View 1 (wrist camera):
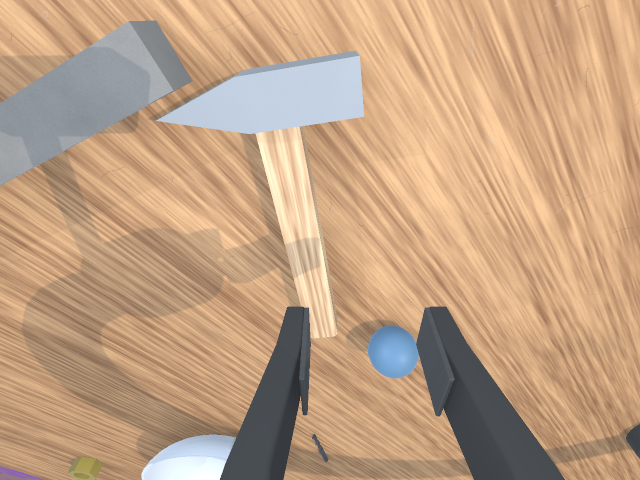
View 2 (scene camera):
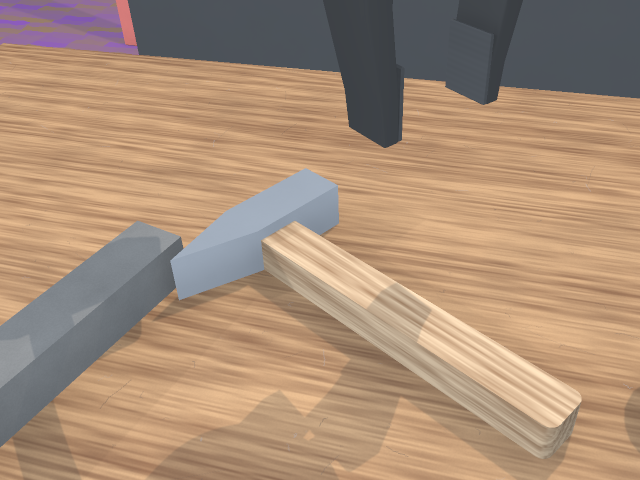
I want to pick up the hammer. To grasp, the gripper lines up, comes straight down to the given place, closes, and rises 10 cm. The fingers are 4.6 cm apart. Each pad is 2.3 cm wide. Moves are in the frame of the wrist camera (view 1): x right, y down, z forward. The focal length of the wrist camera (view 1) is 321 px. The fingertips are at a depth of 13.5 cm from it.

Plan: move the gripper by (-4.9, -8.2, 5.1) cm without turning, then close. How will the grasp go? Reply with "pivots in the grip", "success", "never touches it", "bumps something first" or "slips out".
bumps something first

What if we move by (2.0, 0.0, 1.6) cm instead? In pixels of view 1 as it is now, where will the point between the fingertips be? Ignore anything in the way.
(402, 316)

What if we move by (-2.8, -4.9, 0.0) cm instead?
(298, 209)

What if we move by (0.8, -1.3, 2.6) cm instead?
(372, 286)

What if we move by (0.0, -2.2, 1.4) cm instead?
(360, 270)

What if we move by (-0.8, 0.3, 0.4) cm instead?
(345, 329)

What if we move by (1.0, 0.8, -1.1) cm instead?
(395, 354)

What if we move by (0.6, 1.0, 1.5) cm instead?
(372, 338)

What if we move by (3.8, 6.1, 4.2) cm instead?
(422, 416)
